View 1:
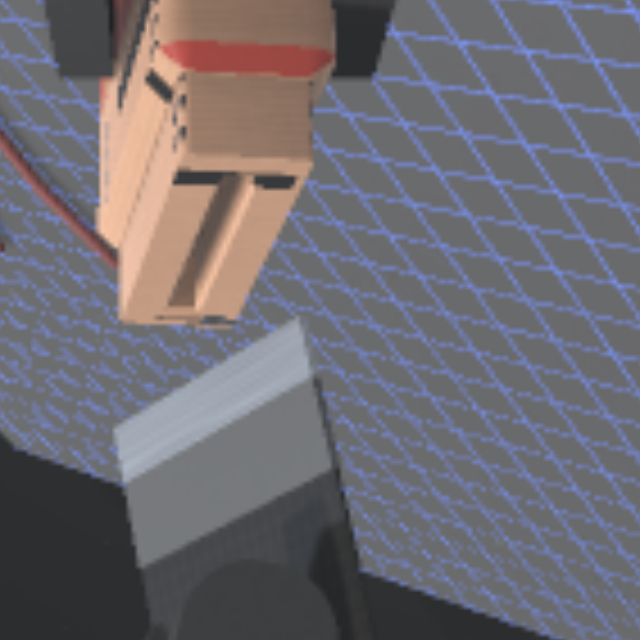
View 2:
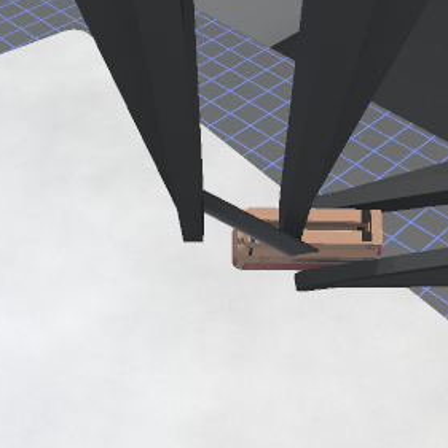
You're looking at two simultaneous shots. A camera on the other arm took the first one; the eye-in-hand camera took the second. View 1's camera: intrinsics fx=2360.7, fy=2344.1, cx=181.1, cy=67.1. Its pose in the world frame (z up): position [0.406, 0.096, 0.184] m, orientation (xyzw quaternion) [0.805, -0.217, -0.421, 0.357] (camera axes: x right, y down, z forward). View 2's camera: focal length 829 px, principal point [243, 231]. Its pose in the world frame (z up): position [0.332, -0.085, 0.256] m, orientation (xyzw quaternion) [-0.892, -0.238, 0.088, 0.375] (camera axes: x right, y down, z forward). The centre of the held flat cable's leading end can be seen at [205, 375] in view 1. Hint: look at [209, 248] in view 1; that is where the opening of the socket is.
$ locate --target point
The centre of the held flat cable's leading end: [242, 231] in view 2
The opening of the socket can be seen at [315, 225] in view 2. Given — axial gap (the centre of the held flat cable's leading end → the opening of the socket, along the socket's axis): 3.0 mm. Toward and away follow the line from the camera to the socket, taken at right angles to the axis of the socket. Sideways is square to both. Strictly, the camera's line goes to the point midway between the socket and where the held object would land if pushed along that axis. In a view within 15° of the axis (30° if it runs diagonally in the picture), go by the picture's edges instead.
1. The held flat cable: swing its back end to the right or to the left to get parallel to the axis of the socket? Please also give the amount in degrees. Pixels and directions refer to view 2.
5° left

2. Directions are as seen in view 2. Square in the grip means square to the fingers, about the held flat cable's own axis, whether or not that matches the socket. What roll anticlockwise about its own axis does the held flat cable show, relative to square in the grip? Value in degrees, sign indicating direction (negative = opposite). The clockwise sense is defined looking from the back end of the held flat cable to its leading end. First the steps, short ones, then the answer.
Across its leading end, its midline runs from [196, 207] to [288, 254]
Square in the fingers, that would run from [190, 230] to [293, 231]
So it's rolled about 27° clockwise
So: -27

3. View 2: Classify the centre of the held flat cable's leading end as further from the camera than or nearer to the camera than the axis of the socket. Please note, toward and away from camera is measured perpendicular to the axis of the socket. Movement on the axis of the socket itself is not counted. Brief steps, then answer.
View 2: leading end at [242, 231], socket at [315, 225]
View 1: leading end at [205, 375], socket at [209, 248]
Let g be the gap along the axis, d the offset away from view 2's camera, and s the offset to the right in view 2
s ≈ -12.4 mm
In view 2 it looks -9.5 mm out along the axis: 0.29 g + 0.95 d + 0.12 s = -9.5
In view 1 it looks 8.4 mm out along the axis: 0.93 g - 0.23 d - 0.28 s = 8.4
Solving: g = 3.0 mm, d = -9.3 mm
So: nearer

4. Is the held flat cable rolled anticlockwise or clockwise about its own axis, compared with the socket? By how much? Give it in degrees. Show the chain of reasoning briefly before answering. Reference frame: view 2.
Across its leading end, its midline runs from [196, 207] to [288, 254]
Matched to the socket, that would run from [190, 230] to [293, 232]
So it's rolled about 26° clockwise
So: 26° clockwise

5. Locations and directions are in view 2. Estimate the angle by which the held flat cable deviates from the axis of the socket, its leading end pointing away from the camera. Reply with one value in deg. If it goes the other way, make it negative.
+9

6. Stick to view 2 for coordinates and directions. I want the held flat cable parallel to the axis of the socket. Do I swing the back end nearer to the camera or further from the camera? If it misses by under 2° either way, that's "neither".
further

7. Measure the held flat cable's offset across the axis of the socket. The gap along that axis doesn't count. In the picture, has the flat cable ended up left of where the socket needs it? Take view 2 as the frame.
Yes

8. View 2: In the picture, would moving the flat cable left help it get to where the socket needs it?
No
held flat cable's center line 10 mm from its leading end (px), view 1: [235, 521]
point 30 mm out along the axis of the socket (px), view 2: [345, 184]
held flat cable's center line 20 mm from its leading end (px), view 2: [253, 225]
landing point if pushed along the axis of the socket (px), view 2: [241, 234]
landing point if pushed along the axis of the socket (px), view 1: [204, 332]

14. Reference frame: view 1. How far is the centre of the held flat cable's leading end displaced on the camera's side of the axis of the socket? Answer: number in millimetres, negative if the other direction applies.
-15.6

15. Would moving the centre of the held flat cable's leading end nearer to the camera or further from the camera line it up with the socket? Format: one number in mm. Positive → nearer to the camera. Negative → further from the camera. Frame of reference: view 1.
+15.6
